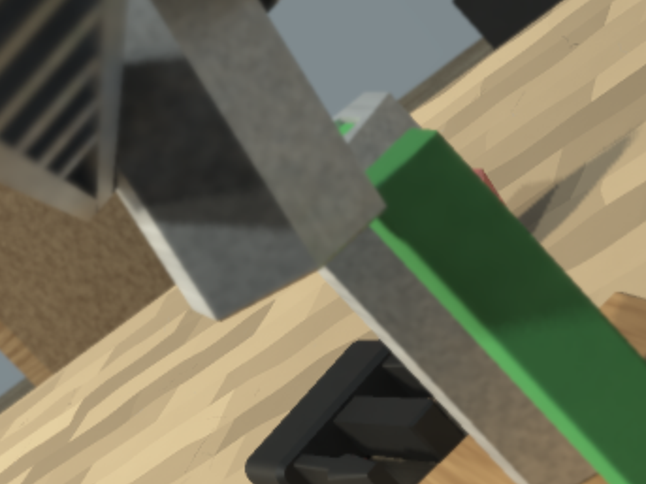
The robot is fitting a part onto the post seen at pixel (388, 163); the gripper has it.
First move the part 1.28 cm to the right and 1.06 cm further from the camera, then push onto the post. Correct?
No. Tilt the part's top 11 degrees to the left, pivoting on its lower end. Turn it 3 degrees clockwise, as seen from its top. Then make that move, and guide it straight on.
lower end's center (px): (288, 262)
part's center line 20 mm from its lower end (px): (169, 73)
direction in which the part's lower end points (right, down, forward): [0.54, 0.83, 0.14]
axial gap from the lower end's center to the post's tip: 0.18 cm
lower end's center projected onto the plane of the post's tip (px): (302, 276)
